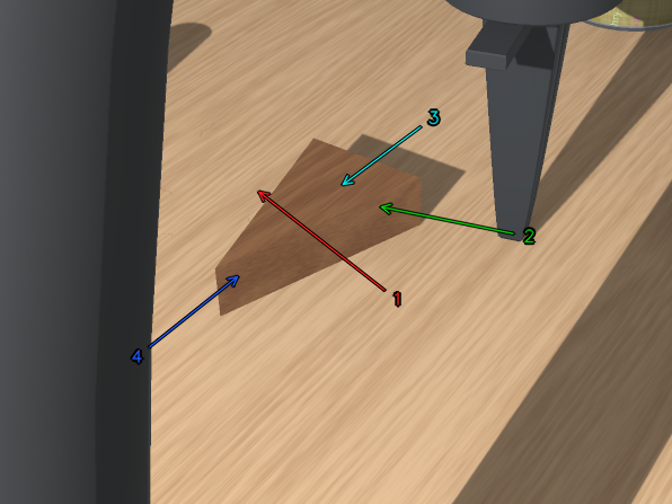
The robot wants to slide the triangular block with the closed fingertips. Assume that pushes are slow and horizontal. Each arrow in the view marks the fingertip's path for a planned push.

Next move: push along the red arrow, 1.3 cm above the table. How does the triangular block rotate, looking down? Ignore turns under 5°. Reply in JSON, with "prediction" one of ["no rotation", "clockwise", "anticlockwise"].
{"prediction": "clockwise"}
